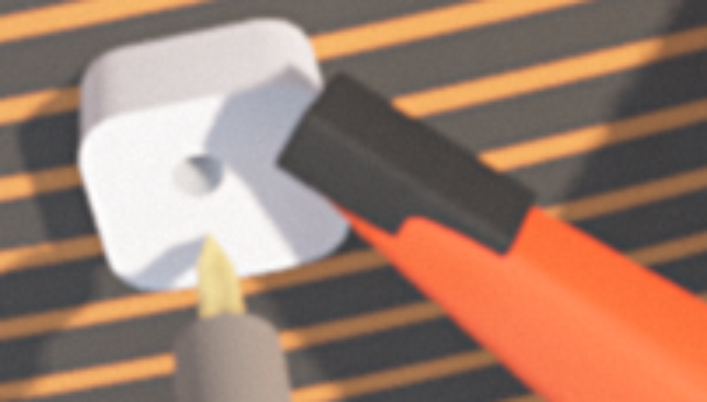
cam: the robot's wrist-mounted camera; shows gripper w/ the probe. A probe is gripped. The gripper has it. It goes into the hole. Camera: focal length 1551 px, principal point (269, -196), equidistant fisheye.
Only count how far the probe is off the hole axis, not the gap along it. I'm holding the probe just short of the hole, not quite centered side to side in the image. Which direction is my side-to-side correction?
Leftward.
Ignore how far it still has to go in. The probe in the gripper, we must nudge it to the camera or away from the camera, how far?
To the camera, 9 mm.
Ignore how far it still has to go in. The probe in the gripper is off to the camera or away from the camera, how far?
Away from the camera, 9 mm.
